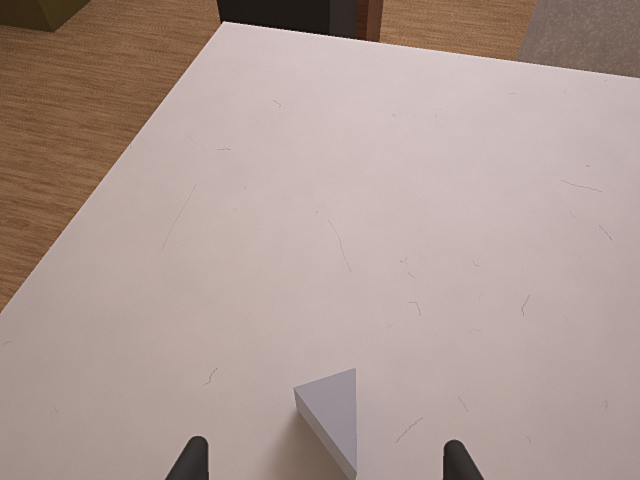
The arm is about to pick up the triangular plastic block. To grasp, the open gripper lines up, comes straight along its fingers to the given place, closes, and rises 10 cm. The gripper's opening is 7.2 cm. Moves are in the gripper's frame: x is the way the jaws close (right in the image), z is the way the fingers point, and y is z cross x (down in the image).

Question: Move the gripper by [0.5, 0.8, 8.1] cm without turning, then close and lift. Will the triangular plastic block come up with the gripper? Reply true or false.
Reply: true

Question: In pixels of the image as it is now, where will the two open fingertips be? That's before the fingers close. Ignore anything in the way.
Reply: [262, 391] and [410, 393]

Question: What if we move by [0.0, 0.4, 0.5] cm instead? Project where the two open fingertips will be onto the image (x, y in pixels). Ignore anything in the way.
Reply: [214, 469] and [437, 472]

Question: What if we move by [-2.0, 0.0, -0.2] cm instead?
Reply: [145, 467] and [379, 471]

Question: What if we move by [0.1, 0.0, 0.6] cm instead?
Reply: [216, 455] and [439, 458]

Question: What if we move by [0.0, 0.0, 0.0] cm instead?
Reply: [209, 464] and [441, 467]

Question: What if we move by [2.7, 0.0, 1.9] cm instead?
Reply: [300, 437] and [505, 440]

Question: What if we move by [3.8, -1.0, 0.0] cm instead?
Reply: [333, 435] and [568, 439]

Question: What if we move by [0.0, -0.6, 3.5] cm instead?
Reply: [232, 401] and [419, 404]
